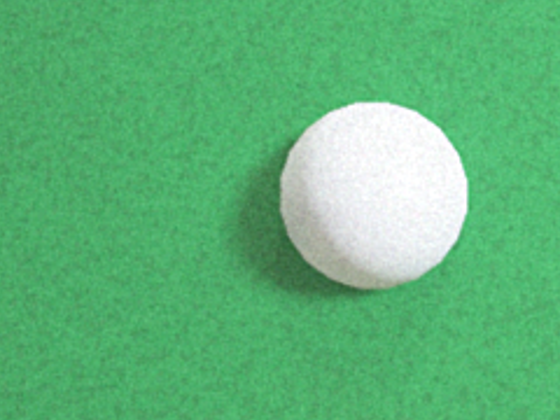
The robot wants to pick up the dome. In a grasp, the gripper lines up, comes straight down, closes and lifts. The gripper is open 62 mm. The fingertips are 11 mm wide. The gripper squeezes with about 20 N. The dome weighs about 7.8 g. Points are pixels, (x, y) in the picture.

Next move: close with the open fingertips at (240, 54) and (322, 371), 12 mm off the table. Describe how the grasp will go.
It slips out as the fingers close.
